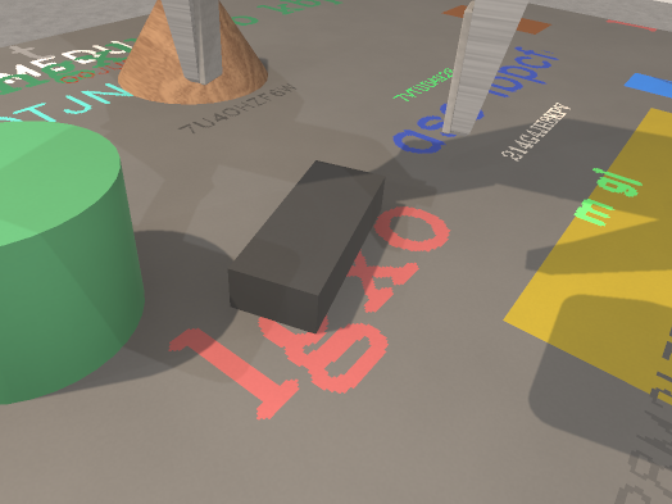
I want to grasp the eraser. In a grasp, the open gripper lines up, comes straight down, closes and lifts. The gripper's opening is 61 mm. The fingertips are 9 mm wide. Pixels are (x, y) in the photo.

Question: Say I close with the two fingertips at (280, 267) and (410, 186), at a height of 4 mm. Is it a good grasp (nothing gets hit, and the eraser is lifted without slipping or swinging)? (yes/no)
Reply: no
